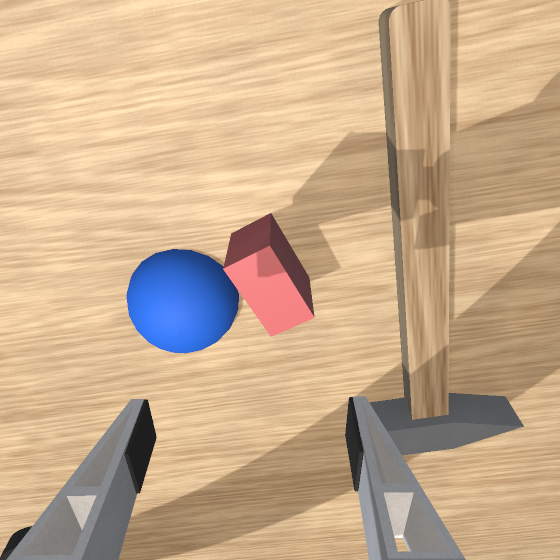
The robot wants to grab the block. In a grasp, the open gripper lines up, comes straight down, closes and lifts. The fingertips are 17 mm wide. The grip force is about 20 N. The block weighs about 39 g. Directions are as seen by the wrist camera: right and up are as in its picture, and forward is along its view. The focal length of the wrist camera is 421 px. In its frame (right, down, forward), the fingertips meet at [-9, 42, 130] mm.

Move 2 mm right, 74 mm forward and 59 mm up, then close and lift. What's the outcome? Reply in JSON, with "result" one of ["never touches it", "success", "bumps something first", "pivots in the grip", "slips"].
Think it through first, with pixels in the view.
Open fingertips: [202, 245] and [326, 244]
Their height above the table: 24 mm
Way in: clear.
The fingers overlap it by 15 mm from their tips.
Width at the pads: 28 mm
Once gripped, the pads press on it about 10° from head-on.
Weight: about 39 g
Center of mass: [271, 273], 19 mm horizontally from the middle of where it's gripped
The pads can hold that.
Answer: {"result": "success"}
